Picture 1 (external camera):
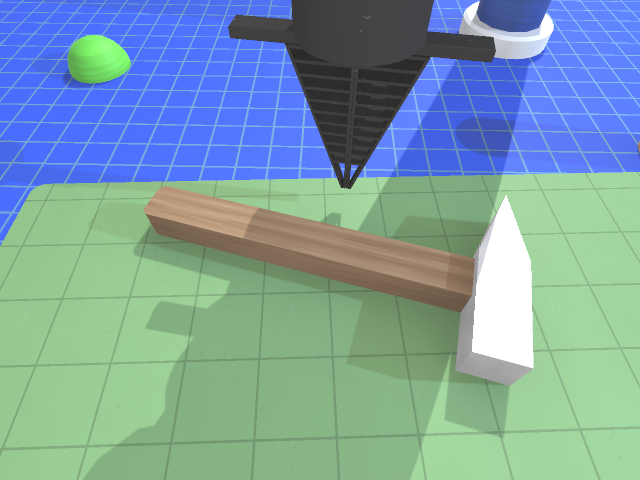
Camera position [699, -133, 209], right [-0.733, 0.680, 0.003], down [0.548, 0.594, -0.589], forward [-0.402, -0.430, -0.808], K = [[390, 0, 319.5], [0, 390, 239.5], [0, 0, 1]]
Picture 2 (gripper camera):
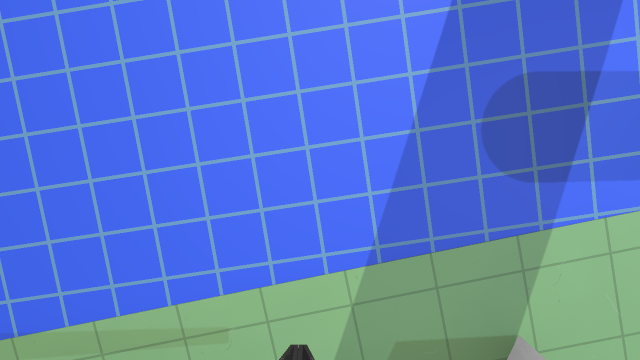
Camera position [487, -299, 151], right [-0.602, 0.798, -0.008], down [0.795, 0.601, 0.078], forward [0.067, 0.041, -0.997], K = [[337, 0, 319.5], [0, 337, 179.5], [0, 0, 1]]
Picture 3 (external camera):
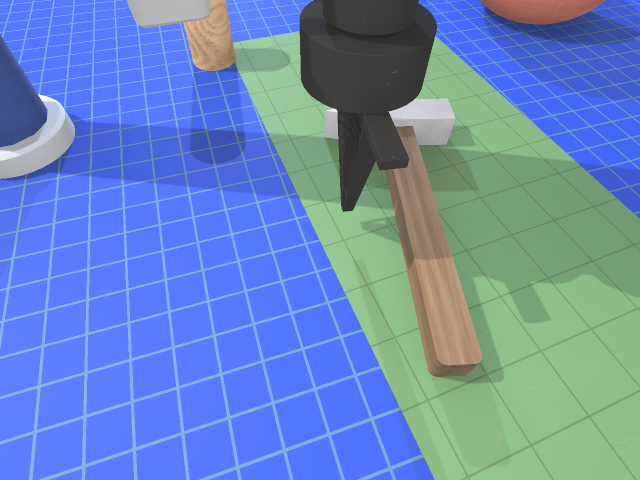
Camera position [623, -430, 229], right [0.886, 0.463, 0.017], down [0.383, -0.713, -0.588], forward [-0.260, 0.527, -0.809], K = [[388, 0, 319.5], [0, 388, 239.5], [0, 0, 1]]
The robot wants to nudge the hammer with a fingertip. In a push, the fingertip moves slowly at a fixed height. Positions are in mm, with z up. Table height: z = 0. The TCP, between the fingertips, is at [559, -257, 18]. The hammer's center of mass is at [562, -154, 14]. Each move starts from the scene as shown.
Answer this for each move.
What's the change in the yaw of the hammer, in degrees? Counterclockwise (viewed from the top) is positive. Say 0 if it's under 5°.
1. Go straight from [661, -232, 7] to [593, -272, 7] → -21
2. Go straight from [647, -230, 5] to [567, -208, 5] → -30
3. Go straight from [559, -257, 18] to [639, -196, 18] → 37
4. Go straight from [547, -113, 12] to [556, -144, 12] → 0
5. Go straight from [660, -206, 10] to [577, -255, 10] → -27
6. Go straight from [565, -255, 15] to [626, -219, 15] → 23
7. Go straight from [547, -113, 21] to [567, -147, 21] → -6
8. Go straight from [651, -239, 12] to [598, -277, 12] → -19
